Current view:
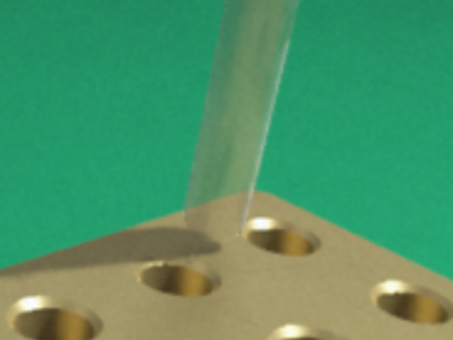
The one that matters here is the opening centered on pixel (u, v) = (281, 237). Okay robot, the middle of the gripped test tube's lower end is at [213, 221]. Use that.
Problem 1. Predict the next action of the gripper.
Swing the gripped test tube's back end 23.0° farther from the camera, pivoting on its bottom. Shift the gripped test tube 0.010 m right and 0.007 m farther from the camera. Then slide it straight in.
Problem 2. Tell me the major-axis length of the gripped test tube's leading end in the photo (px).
56 px
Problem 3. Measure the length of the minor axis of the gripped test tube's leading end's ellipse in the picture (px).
41 px
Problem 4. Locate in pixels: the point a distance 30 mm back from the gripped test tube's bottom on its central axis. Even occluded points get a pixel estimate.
[249, 58]
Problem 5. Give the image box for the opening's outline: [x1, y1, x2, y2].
[247, 222, 315, 252]
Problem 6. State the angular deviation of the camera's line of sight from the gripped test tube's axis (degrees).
43.2°
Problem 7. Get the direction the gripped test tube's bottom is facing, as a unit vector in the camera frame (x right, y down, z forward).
[-0.13, 0.72, 0.68]
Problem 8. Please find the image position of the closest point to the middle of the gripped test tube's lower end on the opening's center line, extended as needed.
[285, 217]
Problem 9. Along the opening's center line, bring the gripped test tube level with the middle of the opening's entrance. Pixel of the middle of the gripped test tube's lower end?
[209, 242]
